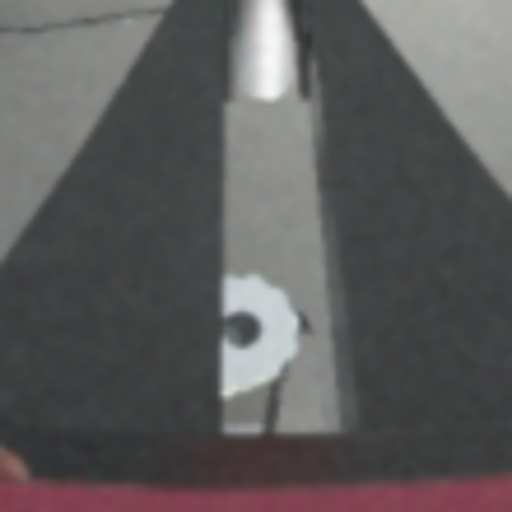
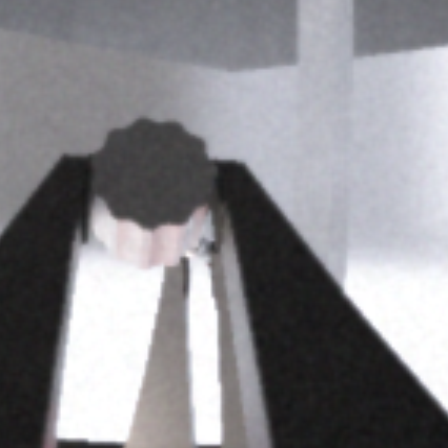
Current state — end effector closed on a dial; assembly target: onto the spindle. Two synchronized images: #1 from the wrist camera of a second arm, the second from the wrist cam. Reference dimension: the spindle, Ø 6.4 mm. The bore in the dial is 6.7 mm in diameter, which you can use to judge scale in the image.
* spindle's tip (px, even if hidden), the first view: (262, 82)
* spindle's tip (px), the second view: (191, 244)
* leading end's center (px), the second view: (149, 218)
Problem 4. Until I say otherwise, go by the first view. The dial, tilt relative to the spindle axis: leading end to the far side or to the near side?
near side
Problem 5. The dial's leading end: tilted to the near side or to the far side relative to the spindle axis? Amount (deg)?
16° to the near side
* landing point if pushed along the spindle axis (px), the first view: (246, 81)
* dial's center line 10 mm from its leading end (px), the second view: (151, 195)
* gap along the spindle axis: 70 mm
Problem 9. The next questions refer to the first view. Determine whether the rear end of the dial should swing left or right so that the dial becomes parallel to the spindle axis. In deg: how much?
12° right
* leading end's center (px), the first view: (242, 329)
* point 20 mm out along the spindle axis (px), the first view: (259, 172)
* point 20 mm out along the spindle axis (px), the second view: (180, 239)
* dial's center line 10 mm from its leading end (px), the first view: (229, 337)
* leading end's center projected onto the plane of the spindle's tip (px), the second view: (199, 244)
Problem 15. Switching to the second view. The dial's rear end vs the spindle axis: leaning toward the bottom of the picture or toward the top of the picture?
up
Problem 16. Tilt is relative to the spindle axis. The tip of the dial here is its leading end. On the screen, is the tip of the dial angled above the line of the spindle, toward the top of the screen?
No
